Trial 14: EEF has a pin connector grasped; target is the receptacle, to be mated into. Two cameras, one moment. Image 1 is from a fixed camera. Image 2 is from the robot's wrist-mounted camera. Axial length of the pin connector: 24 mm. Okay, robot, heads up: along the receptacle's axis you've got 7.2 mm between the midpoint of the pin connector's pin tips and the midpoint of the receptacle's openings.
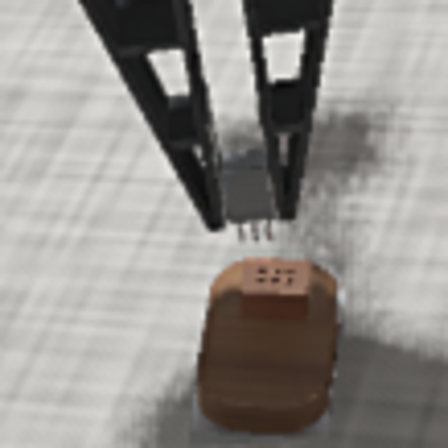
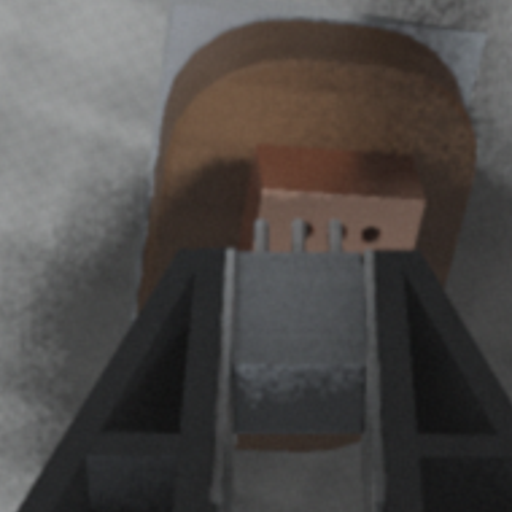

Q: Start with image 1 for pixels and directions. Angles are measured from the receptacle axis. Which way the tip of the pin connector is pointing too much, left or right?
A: It points too much to the right.
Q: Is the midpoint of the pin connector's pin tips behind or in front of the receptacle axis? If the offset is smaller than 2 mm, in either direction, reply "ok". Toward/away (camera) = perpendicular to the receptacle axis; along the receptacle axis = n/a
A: behind
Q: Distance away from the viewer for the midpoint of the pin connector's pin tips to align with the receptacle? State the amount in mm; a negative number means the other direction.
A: -6.5
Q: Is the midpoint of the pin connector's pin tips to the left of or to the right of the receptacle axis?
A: left
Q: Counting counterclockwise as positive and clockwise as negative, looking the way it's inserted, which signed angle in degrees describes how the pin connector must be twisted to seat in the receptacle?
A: -9°
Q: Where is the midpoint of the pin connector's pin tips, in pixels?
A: (255, 235)
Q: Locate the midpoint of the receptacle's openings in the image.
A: (275, 275)
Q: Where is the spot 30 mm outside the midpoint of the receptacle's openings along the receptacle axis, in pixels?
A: (273, 178)
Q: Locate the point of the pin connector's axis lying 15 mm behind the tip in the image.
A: (247, 187)
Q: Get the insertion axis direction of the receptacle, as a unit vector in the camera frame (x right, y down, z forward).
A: [0.02, 0.90, 0.44]
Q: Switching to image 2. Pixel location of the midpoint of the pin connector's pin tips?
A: (298, 239)
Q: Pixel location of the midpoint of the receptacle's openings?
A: (333, 247)
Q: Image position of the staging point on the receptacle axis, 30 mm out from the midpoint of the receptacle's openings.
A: (375, 447)
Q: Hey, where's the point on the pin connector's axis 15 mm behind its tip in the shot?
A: (298, 336)
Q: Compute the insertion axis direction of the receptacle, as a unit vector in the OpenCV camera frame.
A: [-0.11, -0.63, 0.77]
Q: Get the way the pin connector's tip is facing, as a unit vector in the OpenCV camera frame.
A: [-0.01, -0.62, 0.78]
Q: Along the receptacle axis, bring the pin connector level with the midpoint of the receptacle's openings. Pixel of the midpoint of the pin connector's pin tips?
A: (290, 196)
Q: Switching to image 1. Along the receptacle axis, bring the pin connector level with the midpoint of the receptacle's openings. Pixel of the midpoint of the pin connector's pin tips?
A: (256, 258)
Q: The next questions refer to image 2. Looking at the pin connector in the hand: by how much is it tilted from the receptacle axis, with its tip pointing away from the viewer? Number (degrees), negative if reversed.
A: 2
